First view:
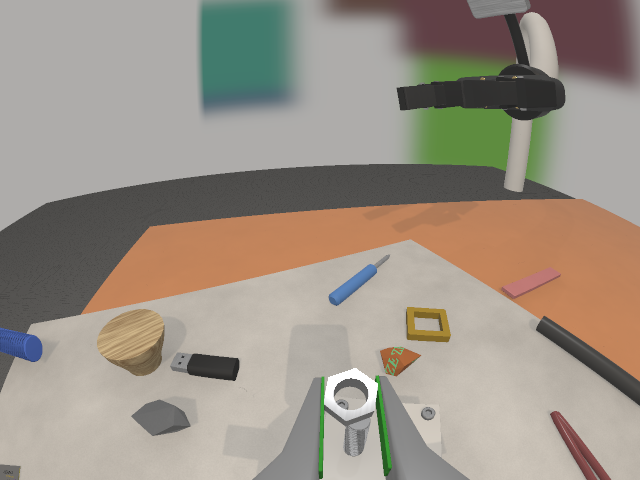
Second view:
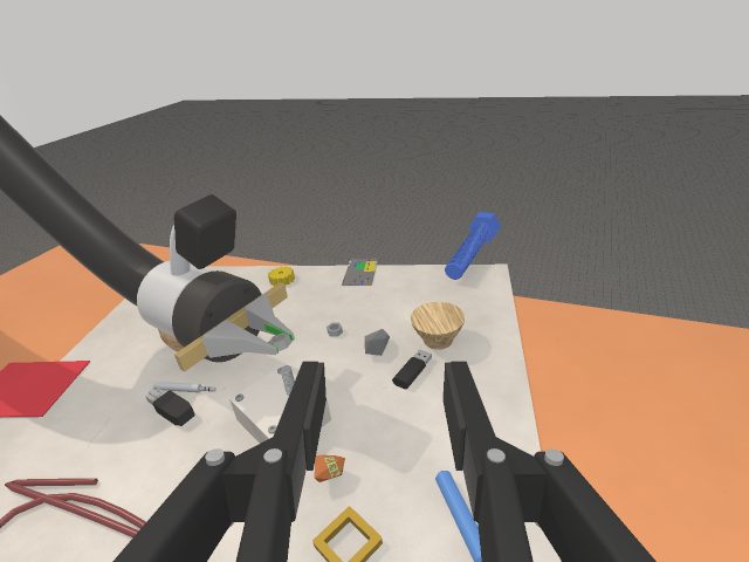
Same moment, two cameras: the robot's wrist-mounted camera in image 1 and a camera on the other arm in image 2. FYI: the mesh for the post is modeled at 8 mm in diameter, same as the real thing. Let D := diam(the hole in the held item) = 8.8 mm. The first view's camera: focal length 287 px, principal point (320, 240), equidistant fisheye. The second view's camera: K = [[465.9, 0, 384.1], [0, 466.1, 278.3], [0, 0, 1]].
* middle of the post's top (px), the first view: (358, 420)
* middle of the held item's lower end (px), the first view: (349, 401)
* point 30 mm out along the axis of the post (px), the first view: (367, 362)
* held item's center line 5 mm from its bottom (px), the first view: (350, 395)
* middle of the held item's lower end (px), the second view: (282, 346)
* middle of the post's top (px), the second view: (285, 368)
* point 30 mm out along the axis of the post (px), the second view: (277, 335)
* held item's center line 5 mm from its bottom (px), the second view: (279, 340)
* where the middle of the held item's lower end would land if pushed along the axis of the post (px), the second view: (286, 364)
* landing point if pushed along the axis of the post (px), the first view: (346, 428)

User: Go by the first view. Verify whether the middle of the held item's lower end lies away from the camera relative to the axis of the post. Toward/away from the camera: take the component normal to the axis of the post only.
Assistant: no

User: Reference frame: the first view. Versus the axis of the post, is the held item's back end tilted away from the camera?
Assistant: no

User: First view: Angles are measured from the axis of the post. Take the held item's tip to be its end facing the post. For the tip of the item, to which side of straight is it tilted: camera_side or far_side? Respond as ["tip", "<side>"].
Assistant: ["tip", "far_side"]
